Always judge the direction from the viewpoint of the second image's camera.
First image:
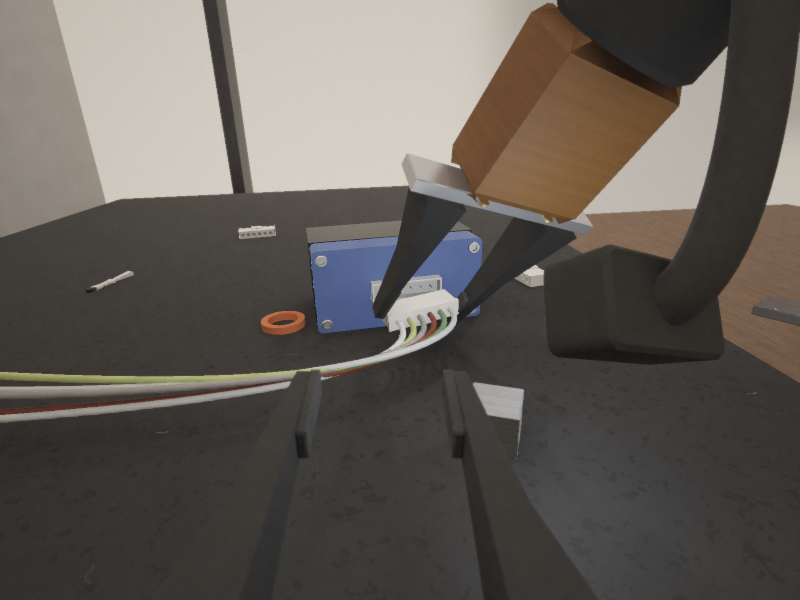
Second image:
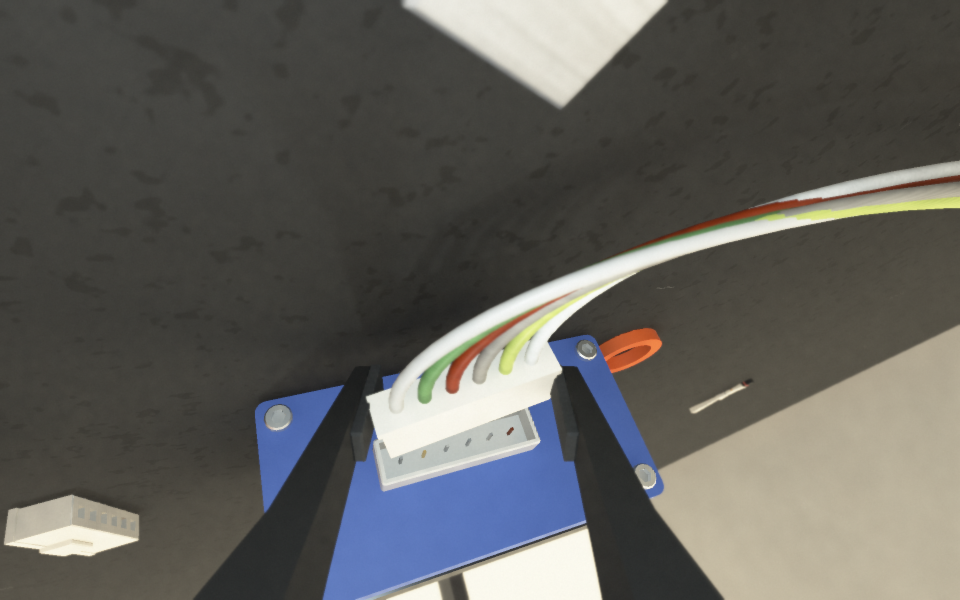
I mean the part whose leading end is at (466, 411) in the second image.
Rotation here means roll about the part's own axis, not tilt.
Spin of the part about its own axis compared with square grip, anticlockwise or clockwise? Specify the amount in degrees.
21 degrees anticlockwise
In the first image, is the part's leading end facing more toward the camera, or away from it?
away
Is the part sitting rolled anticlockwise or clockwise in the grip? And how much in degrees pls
21 degrees anticlockwise
